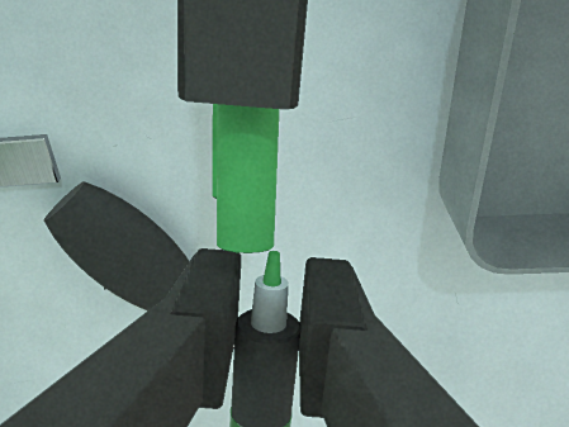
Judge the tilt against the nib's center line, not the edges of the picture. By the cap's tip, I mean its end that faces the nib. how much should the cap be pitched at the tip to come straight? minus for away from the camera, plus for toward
-11°

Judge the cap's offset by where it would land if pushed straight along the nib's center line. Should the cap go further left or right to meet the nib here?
right

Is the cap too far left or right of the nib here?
left

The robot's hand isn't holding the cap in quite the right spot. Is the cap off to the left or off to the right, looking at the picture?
It's off to the left.

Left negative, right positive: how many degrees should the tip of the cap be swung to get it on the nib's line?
-2°
